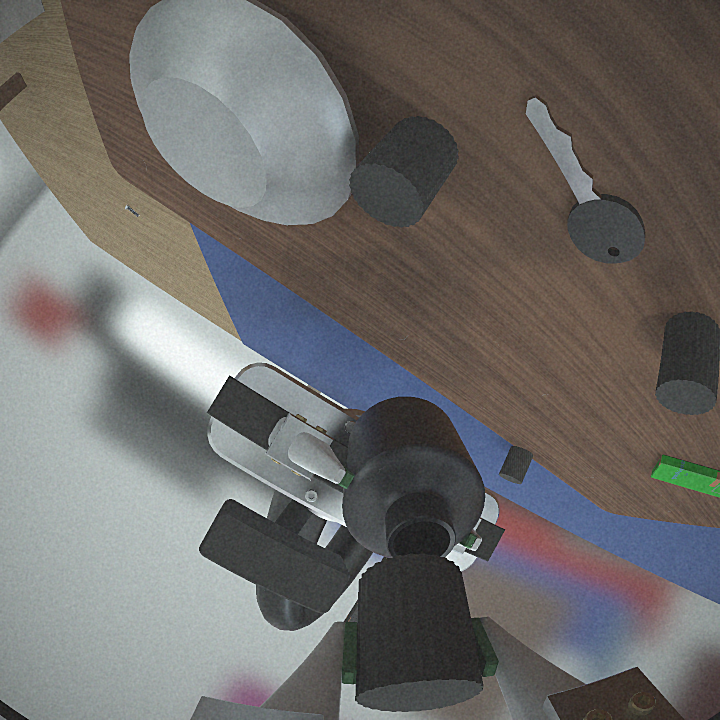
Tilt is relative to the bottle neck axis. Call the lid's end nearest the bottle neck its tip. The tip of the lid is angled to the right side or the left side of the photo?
It is angled to the right side.

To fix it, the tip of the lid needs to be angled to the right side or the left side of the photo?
It needs to be angled to the left side.

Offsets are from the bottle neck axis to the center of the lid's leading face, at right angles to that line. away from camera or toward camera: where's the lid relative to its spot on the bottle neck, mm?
away from camera, 3.5 mm

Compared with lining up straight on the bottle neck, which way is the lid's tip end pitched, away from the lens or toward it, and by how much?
Toward the lens, 10°

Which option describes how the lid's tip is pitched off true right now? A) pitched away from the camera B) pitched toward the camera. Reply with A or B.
B

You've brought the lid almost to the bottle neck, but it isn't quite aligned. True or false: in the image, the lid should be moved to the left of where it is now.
False

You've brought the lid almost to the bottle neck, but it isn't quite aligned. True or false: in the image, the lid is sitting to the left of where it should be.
True

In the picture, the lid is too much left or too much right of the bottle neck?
Too much left
